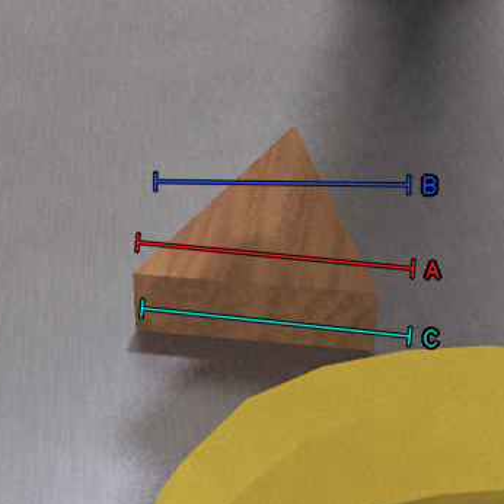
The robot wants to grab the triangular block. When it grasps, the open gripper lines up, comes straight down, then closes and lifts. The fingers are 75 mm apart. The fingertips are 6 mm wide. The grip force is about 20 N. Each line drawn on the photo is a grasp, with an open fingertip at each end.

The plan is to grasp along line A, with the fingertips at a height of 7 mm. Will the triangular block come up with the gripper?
Yes
